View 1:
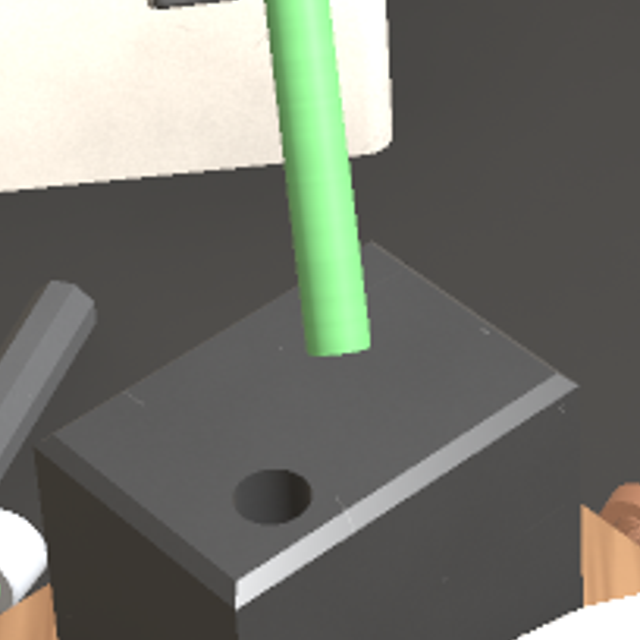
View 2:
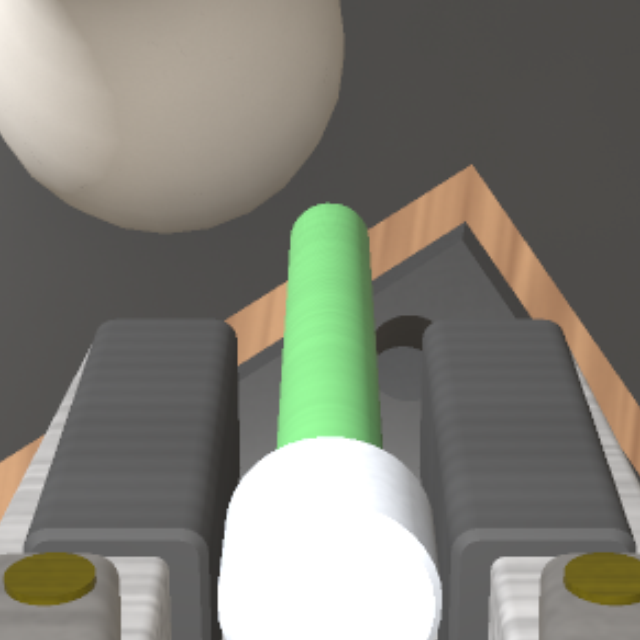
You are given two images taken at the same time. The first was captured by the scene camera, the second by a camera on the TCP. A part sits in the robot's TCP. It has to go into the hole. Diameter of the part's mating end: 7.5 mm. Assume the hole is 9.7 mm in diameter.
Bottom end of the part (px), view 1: (338, 349)
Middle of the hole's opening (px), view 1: (272, 496)
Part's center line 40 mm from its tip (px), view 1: (297, 5)
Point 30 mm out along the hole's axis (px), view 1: (257, 307)
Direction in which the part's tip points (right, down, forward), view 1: [0.12, 0.99, 0.05]
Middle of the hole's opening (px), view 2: (409, 358)
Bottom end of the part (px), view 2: (329, 241)
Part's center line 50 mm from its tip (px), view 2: (329, 467)
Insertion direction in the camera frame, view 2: [0.00, 0.16, 0.99]
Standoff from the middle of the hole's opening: 27.4 mm
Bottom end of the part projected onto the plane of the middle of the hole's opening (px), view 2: (330, 303)
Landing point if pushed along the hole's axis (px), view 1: (350, 522)
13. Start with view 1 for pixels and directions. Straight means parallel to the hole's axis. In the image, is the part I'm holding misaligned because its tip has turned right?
Yes
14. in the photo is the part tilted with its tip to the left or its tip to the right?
right
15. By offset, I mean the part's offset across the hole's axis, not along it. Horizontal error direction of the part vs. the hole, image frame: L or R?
R
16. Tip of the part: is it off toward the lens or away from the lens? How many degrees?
Toward the lens, 33°
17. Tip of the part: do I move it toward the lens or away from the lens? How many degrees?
Away from the lens, 33°
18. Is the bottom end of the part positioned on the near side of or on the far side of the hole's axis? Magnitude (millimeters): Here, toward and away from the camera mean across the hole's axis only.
Near side, 5.4 mm
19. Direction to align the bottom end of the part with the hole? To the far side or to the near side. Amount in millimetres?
Far side, 5.4 mm
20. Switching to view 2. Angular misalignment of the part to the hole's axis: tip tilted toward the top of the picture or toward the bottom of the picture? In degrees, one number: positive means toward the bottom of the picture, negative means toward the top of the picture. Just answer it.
-33
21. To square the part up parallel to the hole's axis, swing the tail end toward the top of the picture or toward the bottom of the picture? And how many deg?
Up, 33 deg
